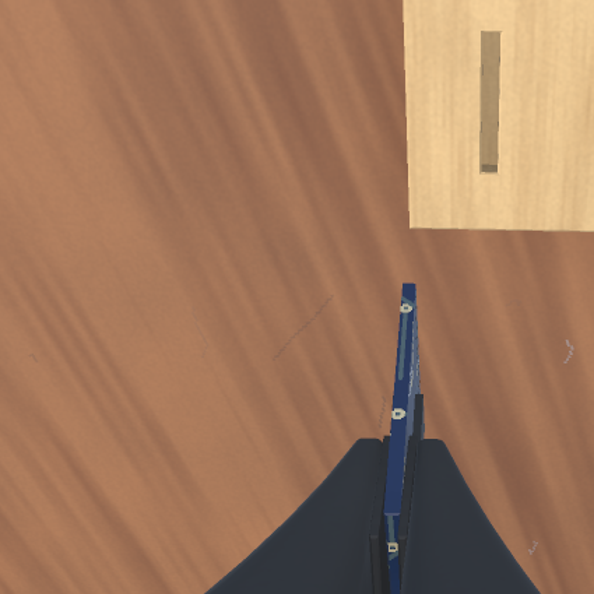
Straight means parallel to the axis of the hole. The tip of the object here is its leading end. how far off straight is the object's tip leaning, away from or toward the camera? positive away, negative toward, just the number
-9°
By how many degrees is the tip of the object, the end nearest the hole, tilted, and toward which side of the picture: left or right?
2° to the left
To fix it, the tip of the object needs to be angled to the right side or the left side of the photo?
It needs to be angled to the right side.
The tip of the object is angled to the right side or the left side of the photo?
It is angled to the left side.
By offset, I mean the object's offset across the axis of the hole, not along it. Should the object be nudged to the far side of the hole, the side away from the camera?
No
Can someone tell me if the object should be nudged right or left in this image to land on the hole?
It should be nudged right.
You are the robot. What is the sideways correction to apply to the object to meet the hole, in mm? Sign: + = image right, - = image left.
+8.2 mm
